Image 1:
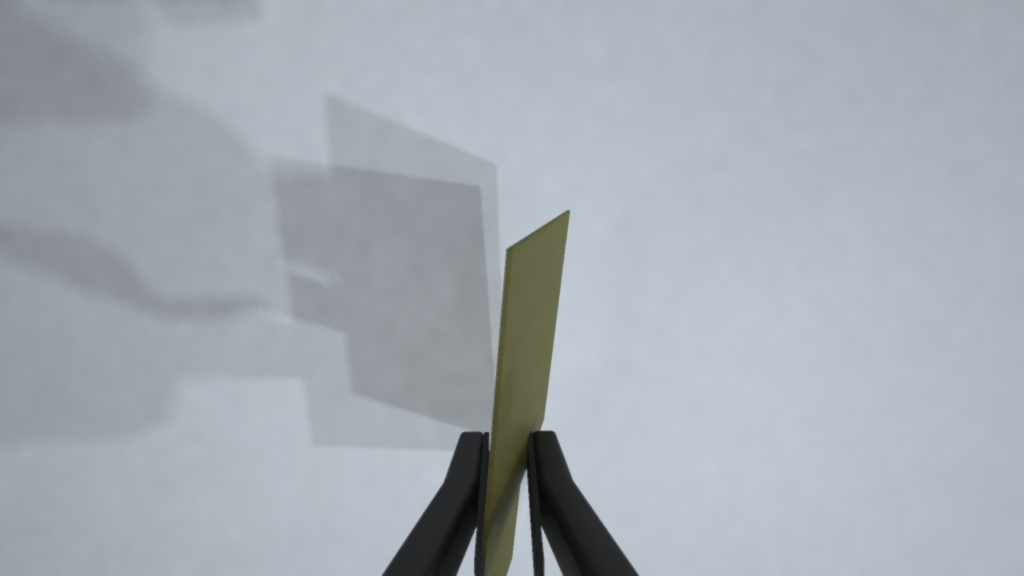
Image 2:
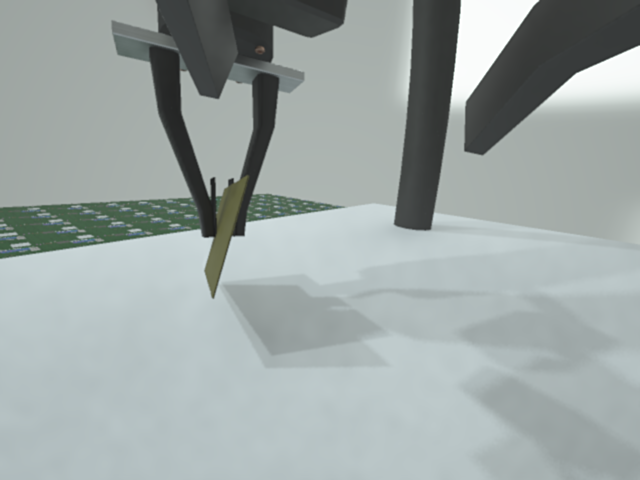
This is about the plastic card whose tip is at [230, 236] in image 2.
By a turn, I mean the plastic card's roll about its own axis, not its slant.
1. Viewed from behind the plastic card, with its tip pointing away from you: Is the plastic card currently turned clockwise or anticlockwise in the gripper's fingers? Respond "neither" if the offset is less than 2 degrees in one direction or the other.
anticlockwise
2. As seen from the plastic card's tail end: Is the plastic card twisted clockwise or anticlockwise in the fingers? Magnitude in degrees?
17 degrees anticlockwise
